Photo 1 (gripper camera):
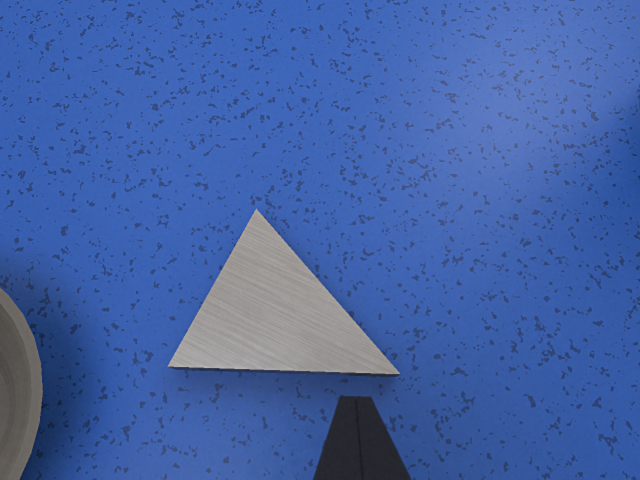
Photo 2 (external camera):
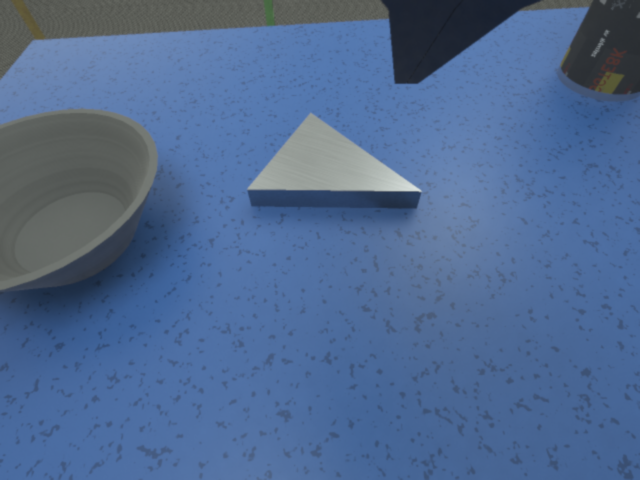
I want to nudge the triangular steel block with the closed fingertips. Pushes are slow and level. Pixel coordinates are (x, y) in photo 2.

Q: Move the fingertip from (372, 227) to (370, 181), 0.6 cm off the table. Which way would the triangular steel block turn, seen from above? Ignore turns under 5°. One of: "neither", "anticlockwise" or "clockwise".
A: anticlockwise
